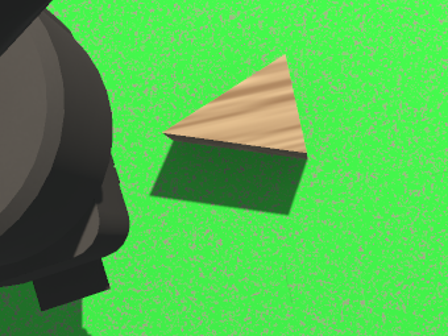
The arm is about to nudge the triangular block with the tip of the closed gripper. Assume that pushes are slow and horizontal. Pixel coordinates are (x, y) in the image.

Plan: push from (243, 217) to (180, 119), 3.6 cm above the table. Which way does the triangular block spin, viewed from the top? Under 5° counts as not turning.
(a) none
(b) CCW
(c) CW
c
